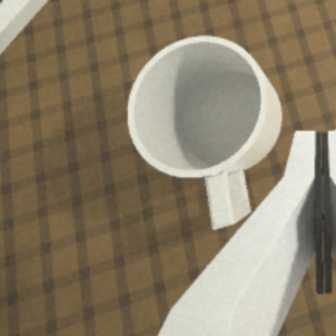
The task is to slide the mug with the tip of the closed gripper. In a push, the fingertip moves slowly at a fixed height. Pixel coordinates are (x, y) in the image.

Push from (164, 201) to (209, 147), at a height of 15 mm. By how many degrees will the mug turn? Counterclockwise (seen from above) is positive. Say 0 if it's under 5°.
0
